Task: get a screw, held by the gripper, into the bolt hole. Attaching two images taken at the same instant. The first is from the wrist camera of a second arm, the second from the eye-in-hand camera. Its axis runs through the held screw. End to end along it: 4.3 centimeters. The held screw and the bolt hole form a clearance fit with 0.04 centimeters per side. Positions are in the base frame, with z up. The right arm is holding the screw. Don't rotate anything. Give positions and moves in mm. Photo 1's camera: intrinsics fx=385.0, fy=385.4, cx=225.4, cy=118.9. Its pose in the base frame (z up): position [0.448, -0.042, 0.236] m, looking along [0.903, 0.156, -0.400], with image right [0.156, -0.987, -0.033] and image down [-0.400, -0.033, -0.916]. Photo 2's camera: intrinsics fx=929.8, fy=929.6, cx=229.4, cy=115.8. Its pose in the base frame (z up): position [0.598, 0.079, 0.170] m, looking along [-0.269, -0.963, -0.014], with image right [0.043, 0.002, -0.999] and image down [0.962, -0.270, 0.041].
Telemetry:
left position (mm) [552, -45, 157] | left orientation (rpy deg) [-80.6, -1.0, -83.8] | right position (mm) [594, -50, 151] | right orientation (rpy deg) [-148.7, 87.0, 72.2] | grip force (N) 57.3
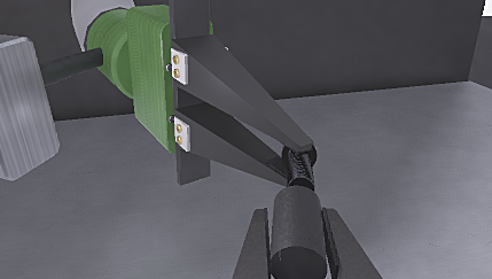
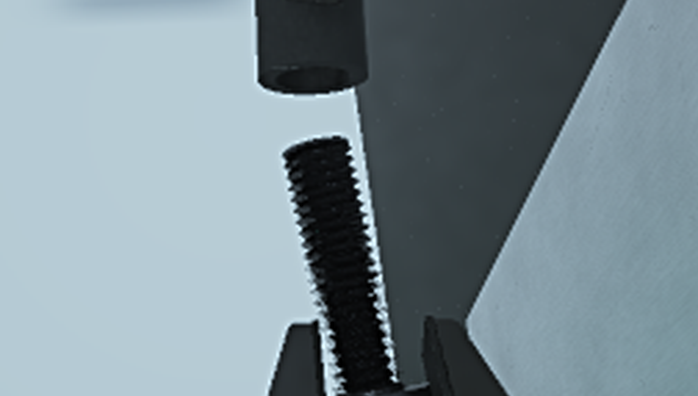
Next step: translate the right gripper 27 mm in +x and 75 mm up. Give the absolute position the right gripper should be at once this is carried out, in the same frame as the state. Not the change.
[621, -50, 226]
